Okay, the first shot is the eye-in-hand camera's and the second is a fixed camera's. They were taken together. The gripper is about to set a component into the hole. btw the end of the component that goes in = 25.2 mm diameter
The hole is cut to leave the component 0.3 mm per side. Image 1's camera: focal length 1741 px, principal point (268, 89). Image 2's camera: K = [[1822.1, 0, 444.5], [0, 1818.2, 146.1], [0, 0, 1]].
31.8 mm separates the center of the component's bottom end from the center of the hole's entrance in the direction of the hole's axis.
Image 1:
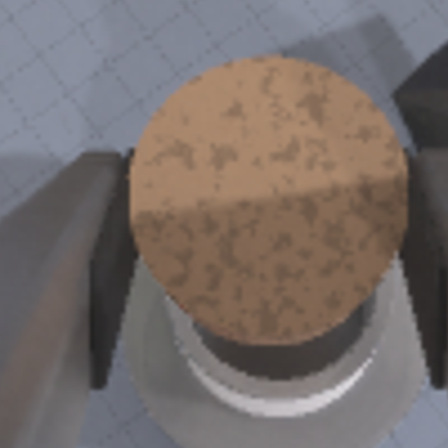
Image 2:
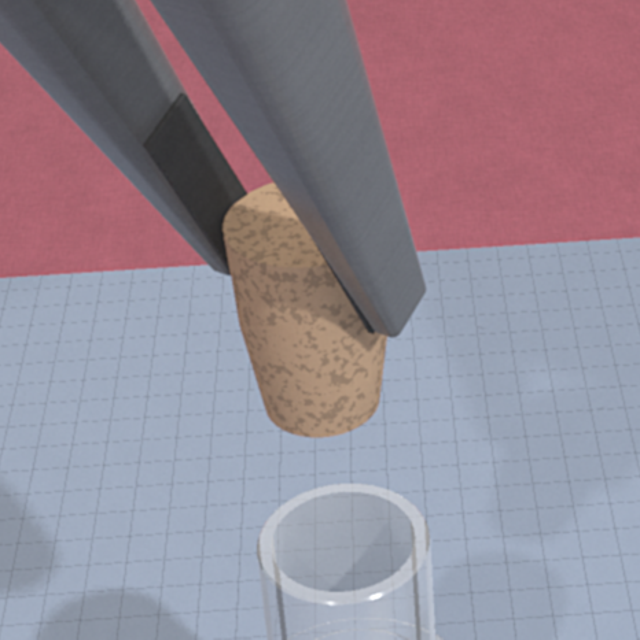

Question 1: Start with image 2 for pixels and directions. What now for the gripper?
Shift the component 1.5 mm right and 0.5 mm to the near side. Then guide it straight in.
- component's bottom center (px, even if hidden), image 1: (268, 250)
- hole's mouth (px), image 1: (280, 281)
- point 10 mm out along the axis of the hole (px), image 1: (280, 271)
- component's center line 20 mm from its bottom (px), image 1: (268, 222)
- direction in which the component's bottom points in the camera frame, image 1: [0.00, 0.24, 0.97]
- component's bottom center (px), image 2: (322, 400)
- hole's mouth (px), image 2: (343, 540)
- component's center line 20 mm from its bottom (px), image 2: (314, 305)
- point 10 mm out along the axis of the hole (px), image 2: (339, 498)
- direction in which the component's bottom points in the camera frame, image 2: [0.04, 0.86, 0.51]
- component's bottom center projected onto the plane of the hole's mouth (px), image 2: (334, 538)
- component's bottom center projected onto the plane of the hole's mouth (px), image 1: (268, 286)
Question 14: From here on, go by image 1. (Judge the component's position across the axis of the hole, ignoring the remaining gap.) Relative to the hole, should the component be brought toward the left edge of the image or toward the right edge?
It should be brought toward the right edge.
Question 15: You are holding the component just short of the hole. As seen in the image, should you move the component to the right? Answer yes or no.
Yes
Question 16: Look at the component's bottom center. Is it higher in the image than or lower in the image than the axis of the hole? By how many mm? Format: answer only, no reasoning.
0.5 mm lower
